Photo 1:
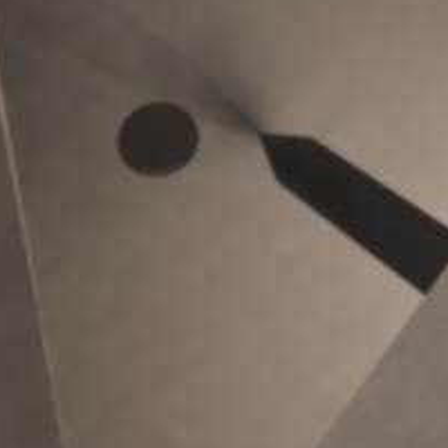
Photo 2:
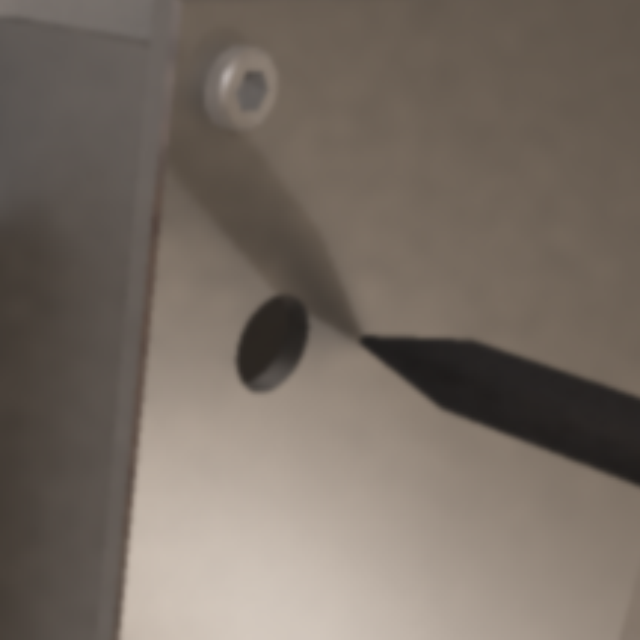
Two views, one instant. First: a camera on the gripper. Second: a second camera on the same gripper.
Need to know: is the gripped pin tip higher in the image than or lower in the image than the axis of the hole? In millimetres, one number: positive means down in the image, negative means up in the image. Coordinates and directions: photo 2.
-2.6

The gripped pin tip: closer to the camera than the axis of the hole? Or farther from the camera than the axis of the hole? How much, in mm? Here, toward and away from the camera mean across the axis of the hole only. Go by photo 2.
farther, 9.3 mm

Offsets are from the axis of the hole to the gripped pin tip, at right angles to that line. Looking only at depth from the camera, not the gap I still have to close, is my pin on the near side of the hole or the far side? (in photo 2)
It's on the far side.

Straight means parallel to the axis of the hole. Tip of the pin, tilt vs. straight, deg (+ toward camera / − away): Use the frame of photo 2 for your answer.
5°
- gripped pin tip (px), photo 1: [262, 136]
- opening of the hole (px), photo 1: [159, 140]
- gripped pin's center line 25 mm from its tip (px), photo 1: [396, 232]
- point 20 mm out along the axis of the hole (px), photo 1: [229, 216]
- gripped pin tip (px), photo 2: [362, 340]
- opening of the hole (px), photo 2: [273, 344]
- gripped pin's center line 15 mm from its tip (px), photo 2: [552, 409]
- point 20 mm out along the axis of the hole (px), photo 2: [526, 444]
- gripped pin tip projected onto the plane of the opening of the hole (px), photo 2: [360, 339]
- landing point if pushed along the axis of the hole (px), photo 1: [261, 136]

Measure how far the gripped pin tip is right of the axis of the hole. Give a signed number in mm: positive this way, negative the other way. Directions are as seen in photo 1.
+9.5
